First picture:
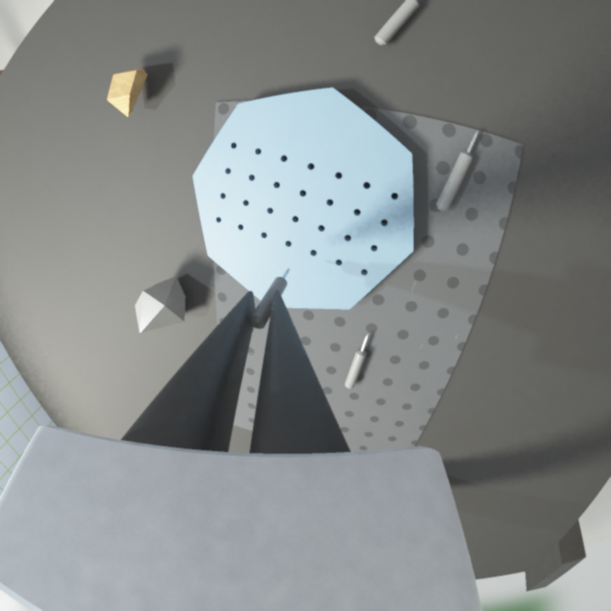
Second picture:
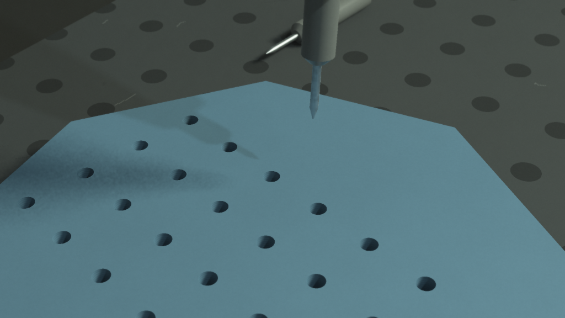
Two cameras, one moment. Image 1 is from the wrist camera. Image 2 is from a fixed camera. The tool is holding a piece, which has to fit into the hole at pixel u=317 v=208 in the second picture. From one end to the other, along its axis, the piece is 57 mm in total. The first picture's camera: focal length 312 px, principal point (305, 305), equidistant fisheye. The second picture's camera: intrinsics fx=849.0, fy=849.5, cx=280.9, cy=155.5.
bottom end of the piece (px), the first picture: (289, 267)
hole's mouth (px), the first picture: (288, 243)
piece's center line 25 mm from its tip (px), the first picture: (276, 289)
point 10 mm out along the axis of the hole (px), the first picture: (283, 248)
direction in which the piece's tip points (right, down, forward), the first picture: [0.24, -0.57, 0.79]
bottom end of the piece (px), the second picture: (313, 119)
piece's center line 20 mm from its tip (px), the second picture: (318, 46)
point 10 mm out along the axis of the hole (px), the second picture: (318, 178)
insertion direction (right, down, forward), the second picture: [0.02, 0.79, 0.62]
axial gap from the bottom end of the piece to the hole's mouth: 20.3 mm
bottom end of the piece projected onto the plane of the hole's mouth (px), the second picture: (312, 181)
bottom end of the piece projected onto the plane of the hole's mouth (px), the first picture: (298, 257)
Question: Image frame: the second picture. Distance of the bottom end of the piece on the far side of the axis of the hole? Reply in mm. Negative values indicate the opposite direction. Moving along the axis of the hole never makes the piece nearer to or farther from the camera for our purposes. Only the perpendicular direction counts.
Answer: 11.1
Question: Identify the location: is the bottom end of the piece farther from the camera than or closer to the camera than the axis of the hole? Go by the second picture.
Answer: farther
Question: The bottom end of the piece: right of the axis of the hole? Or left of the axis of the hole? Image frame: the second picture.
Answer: left
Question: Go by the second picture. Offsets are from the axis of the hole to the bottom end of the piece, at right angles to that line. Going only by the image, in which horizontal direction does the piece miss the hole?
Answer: Leftward
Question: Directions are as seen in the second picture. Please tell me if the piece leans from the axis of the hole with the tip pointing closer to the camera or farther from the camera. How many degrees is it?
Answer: 6° closer
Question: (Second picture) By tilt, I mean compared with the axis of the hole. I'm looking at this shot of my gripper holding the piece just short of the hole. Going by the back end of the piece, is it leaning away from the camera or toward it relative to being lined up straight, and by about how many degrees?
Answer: Away from the camera, 6°
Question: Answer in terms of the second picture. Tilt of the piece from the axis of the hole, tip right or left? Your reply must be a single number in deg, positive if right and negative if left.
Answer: -3
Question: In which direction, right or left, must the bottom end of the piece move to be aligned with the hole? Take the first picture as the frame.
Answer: left
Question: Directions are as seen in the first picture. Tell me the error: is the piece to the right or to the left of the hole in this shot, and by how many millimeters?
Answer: To the right, 6.7 millimeters
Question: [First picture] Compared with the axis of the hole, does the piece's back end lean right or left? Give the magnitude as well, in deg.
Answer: 0°
